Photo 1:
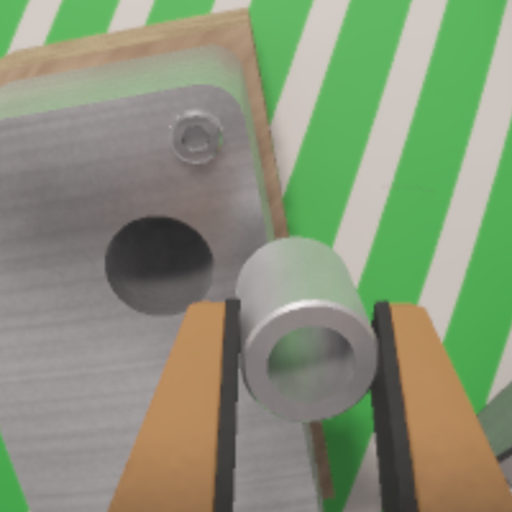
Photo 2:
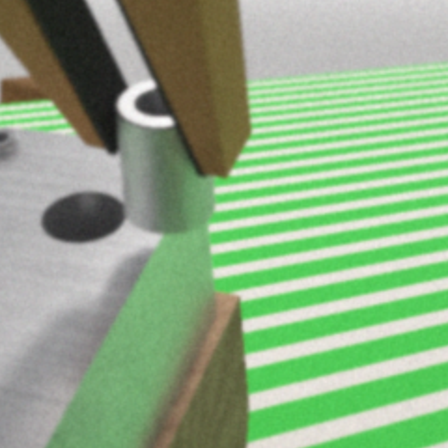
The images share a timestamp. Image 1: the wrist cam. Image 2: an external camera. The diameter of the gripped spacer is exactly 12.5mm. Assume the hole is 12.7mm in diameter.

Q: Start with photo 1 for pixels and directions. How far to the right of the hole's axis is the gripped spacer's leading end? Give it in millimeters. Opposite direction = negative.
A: 15.1

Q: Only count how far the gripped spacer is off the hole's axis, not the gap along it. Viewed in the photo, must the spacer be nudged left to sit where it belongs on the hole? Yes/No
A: Yes

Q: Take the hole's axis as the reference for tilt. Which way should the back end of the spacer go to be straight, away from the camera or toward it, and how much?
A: Away from the camera, 2 degrees.

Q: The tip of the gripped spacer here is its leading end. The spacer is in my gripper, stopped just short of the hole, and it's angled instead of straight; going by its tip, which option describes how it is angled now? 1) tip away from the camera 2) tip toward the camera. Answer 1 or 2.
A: 1
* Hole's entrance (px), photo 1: (159, 267)
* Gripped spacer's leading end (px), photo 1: (294, 291)
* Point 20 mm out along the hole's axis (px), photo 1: (139, 351)
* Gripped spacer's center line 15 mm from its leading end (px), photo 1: (308, 353)
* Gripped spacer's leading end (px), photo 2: (169, 207)
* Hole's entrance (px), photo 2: (83, 216)
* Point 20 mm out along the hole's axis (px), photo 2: (65, 103)
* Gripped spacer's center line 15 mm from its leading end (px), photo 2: (164, 116)
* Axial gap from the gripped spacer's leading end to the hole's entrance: 6.2 mm
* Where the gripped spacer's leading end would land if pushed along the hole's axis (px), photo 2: (173, 242)
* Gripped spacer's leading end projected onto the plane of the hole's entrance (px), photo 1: (290, 268)
